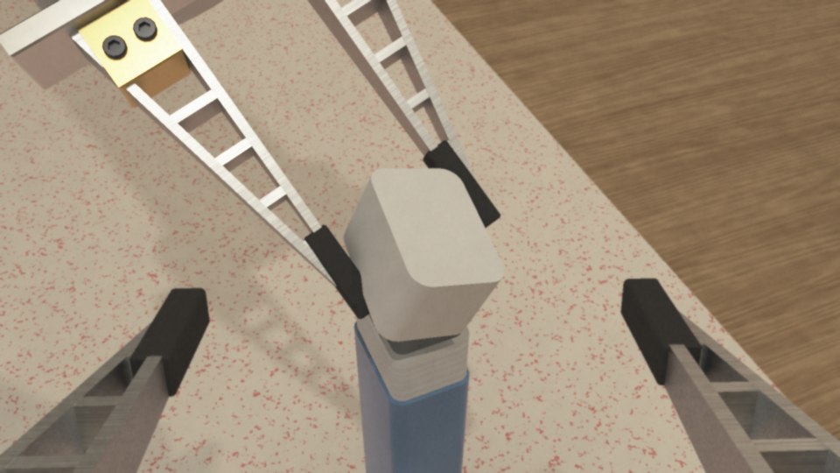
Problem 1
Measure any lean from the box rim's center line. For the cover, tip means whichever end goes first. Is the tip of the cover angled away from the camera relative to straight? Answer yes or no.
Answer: yes
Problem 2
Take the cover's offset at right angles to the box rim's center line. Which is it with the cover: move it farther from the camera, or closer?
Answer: Move it farther from the camera, 3 mm.
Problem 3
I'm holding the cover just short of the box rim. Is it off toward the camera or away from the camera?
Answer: It's off toward the camera.
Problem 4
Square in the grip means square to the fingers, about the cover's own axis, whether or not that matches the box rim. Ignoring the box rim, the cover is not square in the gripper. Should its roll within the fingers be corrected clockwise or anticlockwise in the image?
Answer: Anticlockwise
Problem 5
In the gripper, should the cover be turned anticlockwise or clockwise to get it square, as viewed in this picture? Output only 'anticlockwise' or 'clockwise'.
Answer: anticlockwise
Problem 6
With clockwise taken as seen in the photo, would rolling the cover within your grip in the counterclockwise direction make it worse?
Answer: No
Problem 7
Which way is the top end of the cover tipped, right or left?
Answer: It's tipped right.
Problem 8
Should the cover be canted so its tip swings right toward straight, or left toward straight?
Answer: Right
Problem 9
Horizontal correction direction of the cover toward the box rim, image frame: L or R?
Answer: R
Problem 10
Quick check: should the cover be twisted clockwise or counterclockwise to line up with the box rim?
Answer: counterclockwise
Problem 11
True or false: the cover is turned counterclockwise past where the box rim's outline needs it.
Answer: False
